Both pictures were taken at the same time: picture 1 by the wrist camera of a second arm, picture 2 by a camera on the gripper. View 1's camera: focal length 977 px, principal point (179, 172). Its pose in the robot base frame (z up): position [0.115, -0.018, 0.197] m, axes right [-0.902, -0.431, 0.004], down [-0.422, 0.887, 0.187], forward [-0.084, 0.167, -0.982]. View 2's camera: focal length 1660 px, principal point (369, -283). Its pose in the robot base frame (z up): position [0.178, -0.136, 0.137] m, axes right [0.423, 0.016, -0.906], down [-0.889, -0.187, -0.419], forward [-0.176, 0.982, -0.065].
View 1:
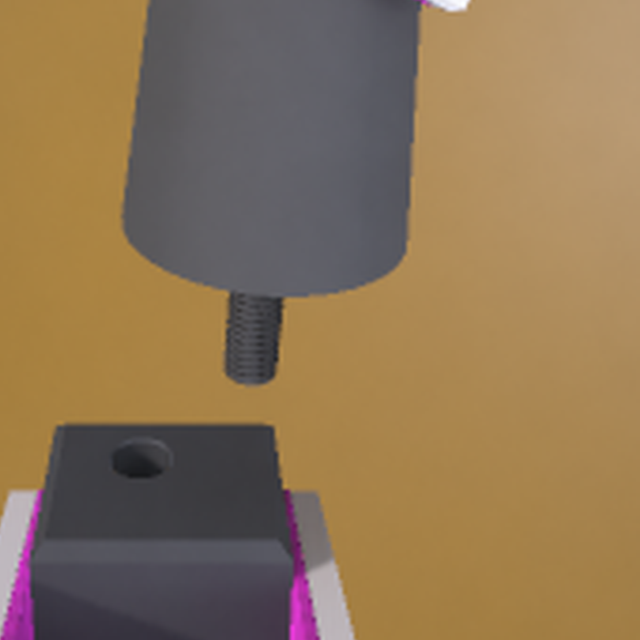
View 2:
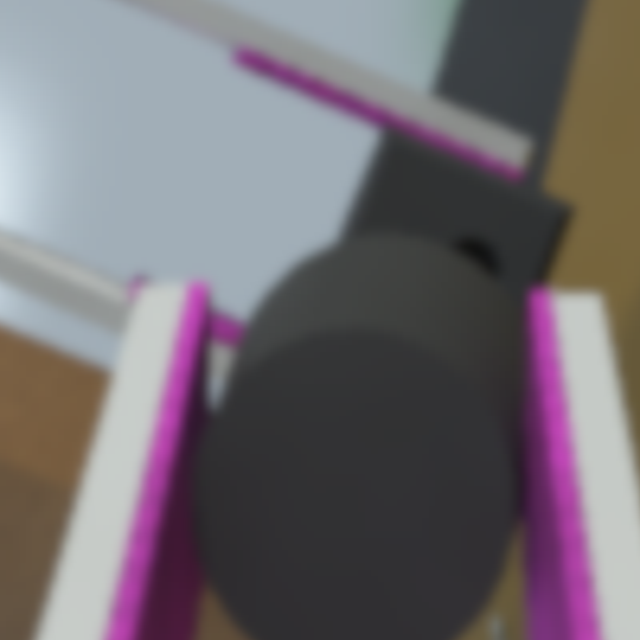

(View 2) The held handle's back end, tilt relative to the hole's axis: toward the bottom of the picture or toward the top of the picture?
down
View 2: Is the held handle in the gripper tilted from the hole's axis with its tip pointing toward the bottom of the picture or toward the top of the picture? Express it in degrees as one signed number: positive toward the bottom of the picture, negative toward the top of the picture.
-1.5
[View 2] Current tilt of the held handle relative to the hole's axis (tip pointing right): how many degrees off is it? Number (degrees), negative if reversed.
+3.4
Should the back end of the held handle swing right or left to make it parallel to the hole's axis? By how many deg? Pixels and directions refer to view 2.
right, 3.4 deg
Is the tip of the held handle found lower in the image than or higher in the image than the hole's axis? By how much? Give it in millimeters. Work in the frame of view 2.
lower, 10 mm
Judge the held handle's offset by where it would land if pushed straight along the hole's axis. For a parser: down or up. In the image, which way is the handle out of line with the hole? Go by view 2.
down
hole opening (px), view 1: (140, 457)
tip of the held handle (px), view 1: (249, 371)
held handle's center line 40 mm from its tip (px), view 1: (282, 12)
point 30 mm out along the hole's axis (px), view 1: (137, 228)
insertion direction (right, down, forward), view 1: [0.00, 0.93, 0.36]
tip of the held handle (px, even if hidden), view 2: (394, 376)
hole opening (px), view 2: (472, 272)
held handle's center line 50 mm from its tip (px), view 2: (365, 461)
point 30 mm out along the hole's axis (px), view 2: (492, 283)
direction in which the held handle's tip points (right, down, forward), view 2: [0.06, 0.26, 0.96]
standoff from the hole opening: 15 mm
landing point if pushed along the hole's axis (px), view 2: (392, 363)
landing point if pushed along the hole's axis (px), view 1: (246, 482)
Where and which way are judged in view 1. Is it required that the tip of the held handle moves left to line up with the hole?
yes
